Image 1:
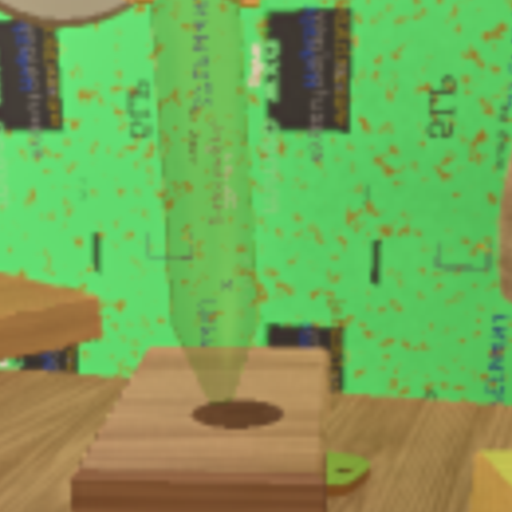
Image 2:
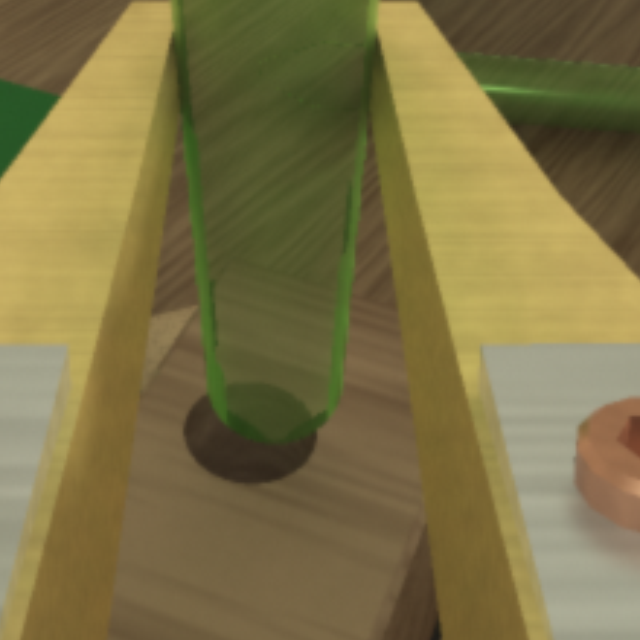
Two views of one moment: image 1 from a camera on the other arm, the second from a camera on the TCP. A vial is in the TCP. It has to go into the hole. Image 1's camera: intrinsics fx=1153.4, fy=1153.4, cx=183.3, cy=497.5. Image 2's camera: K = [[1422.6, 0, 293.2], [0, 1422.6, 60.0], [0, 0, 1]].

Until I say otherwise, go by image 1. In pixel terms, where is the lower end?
[220, 402]
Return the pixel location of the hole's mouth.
[237, 413]
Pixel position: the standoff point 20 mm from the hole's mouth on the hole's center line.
[236, 288]
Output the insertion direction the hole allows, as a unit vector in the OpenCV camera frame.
[0.03, 0.93, 0.38]
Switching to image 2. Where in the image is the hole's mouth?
[250, 430]
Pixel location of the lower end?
[274, 425]
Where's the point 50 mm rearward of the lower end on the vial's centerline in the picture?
[275, 189]
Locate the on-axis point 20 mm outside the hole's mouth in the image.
[259, 296]
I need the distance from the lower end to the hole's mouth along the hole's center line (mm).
1.9 mm
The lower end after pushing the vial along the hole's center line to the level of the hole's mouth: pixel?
[273, 437]
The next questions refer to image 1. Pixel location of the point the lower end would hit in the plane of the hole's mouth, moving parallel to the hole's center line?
[220, 414]
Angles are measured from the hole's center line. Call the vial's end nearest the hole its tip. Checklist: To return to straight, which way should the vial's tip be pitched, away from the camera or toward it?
The tip should be pitched 20.6° away from the camera.
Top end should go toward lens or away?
toward
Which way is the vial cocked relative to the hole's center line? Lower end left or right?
Right
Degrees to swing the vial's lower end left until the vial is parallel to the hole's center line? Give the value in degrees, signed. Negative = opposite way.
2.9
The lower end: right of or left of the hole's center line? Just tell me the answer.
Left
